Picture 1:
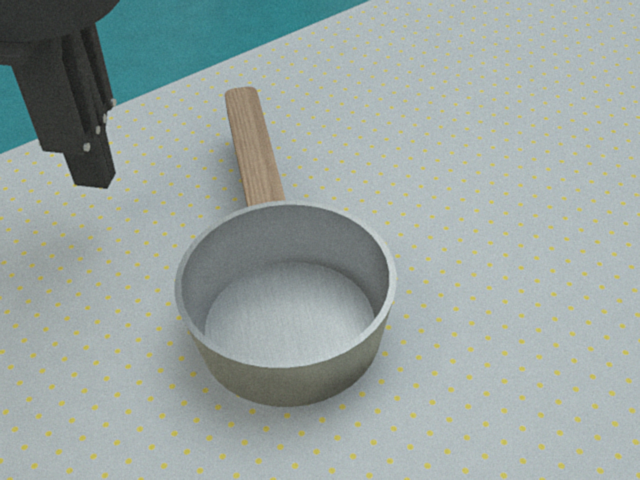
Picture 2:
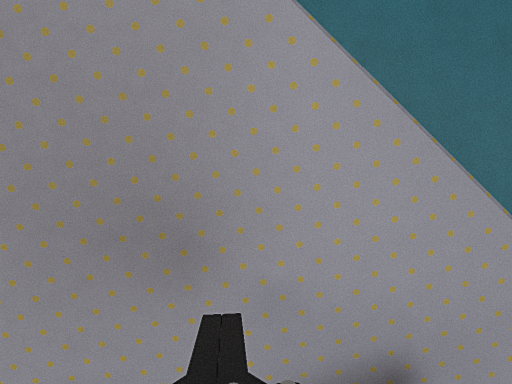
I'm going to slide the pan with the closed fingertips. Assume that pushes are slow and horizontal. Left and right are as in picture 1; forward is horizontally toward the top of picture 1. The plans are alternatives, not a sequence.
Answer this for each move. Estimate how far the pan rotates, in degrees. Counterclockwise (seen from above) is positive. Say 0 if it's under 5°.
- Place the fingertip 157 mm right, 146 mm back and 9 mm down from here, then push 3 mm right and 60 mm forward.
29
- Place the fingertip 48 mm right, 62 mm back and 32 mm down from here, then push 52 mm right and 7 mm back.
0
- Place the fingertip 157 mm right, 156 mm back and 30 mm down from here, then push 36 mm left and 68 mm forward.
0
